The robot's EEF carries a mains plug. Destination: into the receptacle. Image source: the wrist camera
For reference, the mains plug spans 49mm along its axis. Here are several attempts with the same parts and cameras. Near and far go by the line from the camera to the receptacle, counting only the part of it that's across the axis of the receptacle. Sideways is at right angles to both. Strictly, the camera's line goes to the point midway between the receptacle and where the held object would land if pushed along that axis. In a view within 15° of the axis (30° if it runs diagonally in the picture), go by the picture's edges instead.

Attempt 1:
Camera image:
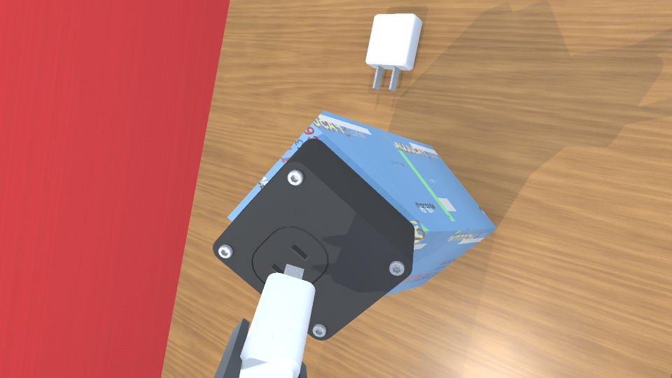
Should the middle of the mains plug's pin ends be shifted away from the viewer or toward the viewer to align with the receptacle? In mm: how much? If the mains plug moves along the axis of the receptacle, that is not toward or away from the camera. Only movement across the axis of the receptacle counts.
2.6 mm away
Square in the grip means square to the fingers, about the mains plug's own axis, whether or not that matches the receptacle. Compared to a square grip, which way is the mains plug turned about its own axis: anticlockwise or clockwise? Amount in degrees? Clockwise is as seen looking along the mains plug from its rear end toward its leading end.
23.5° anticlockwise
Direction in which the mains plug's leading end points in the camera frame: [0.08, -0.45, 0.89]

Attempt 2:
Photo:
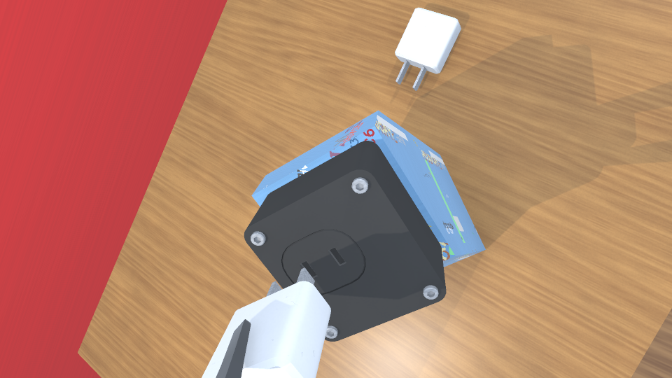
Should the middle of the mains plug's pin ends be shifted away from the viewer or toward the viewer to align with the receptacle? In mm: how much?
3.5 mm toward
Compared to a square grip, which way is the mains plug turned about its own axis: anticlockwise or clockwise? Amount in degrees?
16.2° clockwise
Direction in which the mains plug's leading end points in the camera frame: [0.15, -0.43, 0.89]

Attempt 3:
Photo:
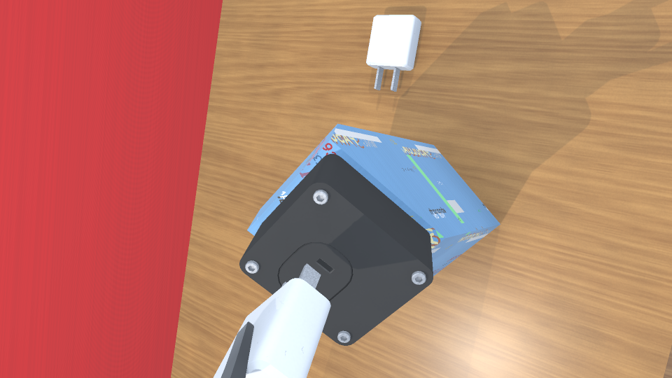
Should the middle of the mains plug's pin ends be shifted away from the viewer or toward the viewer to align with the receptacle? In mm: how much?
11.7 mm away
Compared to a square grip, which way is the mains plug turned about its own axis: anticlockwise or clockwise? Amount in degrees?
0.1° anticlockwise
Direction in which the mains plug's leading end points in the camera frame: [0.23, -0.49, 0.84]

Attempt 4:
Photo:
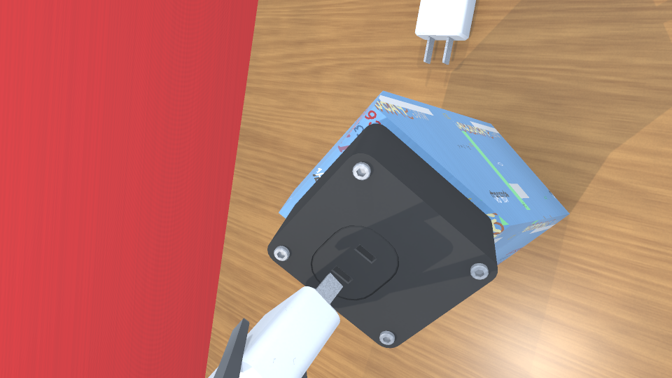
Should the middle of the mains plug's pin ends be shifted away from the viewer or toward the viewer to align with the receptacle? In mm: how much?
10.3 mm toward
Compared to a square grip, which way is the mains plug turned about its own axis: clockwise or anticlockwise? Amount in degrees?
1.7° anticlockwise
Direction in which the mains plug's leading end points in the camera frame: [0.47, -0.44, 0.76]
